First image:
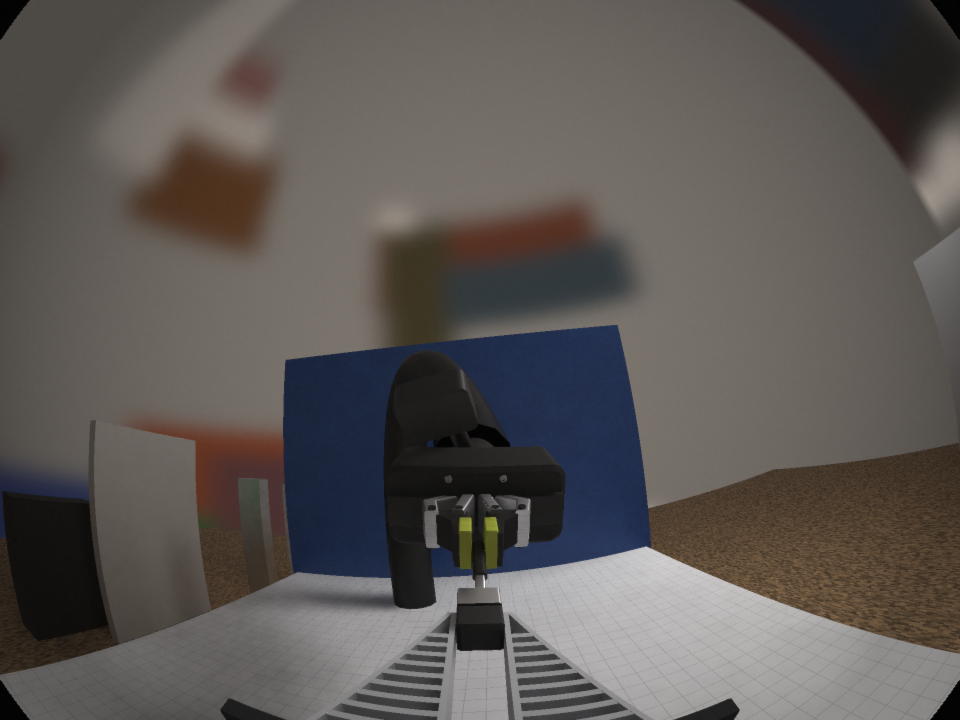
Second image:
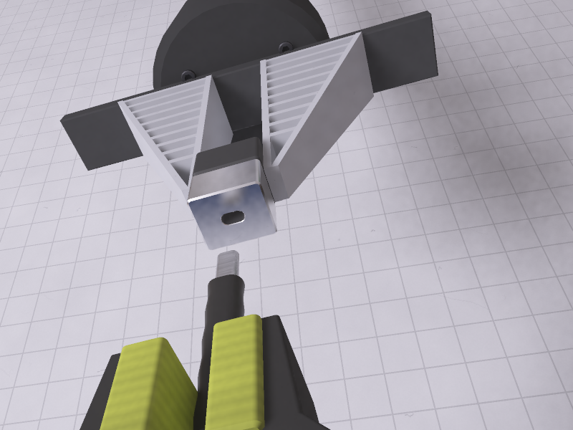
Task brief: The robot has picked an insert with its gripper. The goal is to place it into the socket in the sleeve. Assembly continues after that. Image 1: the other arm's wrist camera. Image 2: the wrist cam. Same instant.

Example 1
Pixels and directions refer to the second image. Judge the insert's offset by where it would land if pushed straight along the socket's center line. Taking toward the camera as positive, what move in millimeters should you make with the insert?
2.0 mm
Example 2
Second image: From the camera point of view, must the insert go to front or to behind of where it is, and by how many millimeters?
To front, 2.0 mm
